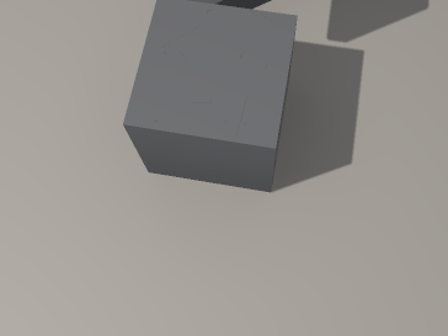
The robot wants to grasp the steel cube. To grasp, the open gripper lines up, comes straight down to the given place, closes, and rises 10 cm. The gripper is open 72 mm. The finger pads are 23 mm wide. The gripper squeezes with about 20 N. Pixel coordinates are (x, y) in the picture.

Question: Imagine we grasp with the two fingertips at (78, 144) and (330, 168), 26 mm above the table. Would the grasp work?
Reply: Yes
